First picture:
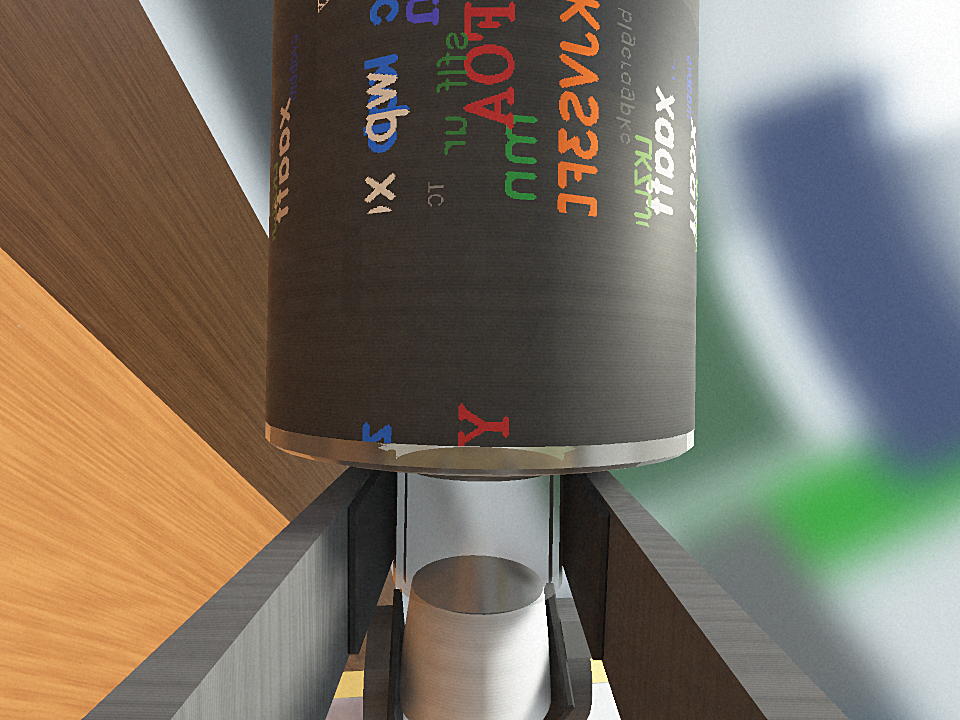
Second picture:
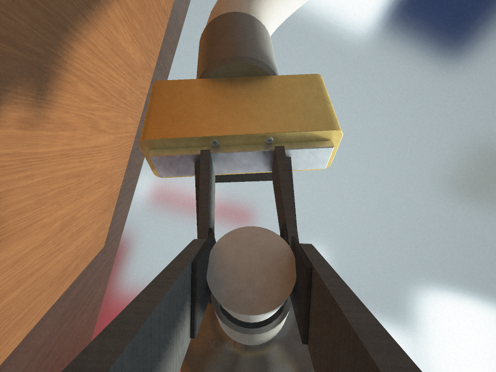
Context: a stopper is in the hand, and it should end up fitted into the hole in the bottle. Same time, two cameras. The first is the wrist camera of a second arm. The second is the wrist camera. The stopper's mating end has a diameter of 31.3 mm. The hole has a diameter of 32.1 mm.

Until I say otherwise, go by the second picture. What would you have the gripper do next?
It's lined up and straight, so guide it straight in.
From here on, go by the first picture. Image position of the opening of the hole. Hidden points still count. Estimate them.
(477, 572)
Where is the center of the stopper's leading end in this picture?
(477, 581)
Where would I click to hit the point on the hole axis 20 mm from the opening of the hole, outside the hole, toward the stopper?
(476, 664)
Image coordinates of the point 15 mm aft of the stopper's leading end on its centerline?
(475, 649)
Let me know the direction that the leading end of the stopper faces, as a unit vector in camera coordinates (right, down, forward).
[0.03, -1.00, -0.01]
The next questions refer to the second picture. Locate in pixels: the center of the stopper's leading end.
(251, 286)
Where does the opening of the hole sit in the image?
(251, 287)
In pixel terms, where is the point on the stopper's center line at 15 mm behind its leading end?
(251, 274)
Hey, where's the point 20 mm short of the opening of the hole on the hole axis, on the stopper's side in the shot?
(252, 270)
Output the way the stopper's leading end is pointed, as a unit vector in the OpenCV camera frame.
[0.02, 0.62, 0.78]
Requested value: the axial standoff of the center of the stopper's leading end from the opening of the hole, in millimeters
2
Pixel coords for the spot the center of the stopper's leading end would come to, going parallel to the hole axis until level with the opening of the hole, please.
(251, 288)
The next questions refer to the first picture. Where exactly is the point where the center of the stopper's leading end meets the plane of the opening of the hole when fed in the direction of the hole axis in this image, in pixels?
(477, 572)
